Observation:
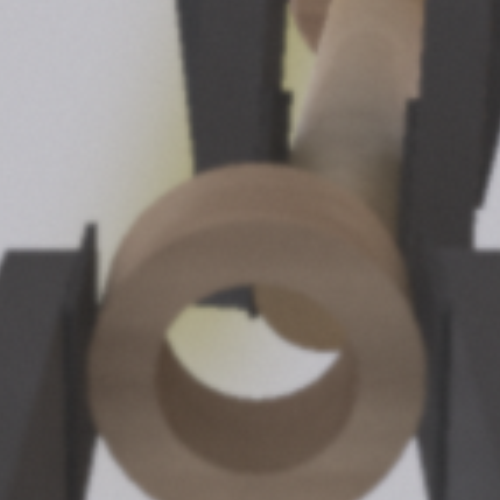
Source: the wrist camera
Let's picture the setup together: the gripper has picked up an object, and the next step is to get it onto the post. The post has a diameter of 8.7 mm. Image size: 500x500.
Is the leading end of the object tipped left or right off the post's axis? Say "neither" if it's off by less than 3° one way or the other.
Left

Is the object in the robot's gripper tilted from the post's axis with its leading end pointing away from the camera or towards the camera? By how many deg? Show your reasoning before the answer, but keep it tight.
Leading end at [257, 311]
10 mm back along its center line: [256, 371]
If it were straight, that would be at [234, 397]
The difference has a component of 27.9 px towards the camera
At about 14.77 px/mm, that's 27.9 / 14.77 = 1.9 mm
Its back end leans asin(1.9 / 10) = 11° that way, so its leading end points away from the camera
Answer: Away, 11°

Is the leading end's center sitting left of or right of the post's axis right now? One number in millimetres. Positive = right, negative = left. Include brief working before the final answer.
Leading end at [257, 311], post at [322, 293]
Gap along the axis ≈ 3.0 mm
Pushed straight on, it lands at [263, 287]
Its miss has a component of 58.7 px left
Scale that way ≈ 15.83 px/mm
Offset = 58.7 / 15.83 = 3.7 mm
Answer: -3.7
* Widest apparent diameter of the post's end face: 137 px
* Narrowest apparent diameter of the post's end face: 119 px
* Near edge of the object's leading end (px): [287, 165]
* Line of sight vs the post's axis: 30°
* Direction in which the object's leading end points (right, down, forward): [0.00, -0.28, 0.96]
